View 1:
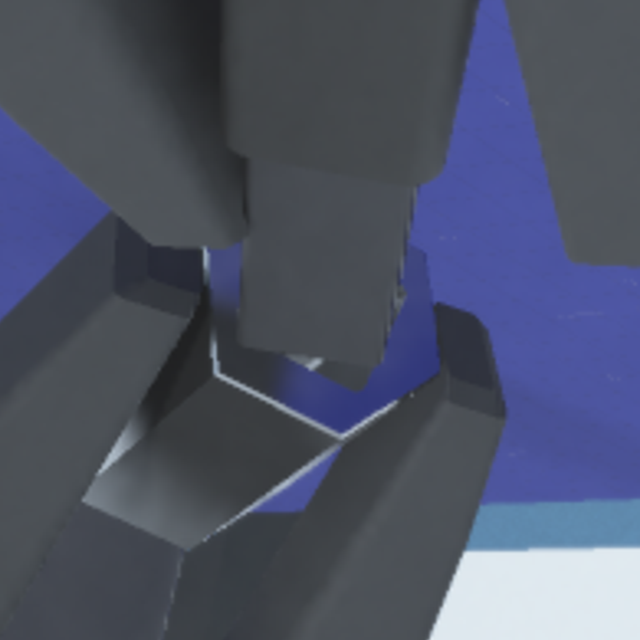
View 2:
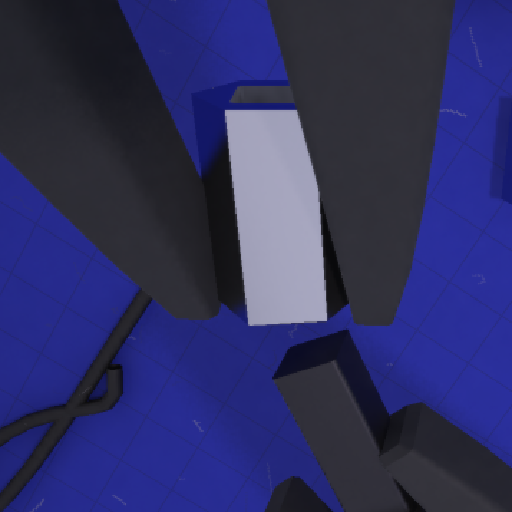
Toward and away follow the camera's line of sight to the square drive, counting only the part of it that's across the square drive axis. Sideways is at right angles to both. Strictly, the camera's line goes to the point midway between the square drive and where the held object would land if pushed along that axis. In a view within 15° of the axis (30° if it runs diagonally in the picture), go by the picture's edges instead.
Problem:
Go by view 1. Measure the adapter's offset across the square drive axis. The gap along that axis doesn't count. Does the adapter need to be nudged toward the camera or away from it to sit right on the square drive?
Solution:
Toward it
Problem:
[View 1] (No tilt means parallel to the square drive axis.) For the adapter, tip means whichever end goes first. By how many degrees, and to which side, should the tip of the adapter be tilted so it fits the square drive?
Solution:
21° to the left
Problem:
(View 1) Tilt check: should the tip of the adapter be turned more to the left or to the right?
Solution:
left
